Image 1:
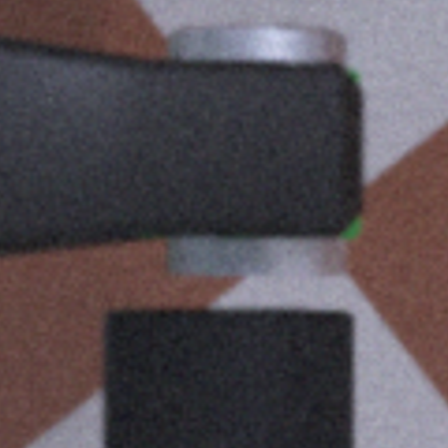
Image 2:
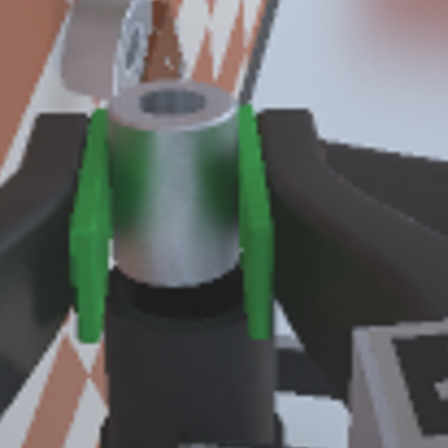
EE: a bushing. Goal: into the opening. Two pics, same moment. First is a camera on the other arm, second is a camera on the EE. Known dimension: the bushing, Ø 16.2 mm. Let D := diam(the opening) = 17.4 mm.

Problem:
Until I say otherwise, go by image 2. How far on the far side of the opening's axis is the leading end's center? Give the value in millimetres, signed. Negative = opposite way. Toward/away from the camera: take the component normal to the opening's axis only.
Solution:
+2

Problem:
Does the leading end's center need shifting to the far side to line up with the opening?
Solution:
No

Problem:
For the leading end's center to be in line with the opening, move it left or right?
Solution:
Right

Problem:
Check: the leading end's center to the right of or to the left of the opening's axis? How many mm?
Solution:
1 mm left

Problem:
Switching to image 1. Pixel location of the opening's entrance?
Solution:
(229, 310)

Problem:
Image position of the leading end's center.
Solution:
(256, 274)

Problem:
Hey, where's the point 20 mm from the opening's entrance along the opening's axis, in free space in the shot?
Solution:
(231, 89)

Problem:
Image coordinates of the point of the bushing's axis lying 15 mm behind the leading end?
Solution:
(257, 110)

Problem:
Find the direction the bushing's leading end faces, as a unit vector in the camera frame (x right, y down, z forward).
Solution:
[-0.01, 1.00, 0.00]

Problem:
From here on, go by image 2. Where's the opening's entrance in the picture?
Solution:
(187, 283)

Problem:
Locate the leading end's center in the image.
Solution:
(176, 254)

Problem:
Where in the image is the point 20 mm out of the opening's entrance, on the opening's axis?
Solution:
(184, 147)

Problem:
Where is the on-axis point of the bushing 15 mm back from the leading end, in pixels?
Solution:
(173, 152)

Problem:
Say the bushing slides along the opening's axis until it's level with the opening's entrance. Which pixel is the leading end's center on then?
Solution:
(176, 275)

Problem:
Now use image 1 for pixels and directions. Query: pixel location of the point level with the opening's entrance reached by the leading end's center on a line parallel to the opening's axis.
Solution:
(255, 310)

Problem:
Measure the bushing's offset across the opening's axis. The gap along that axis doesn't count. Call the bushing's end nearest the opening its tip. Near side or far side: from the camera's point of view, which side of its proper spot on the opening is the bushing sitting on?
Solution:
Far side

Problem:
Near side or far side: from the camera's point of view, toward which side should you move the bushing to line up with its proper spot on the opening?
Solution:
Near side
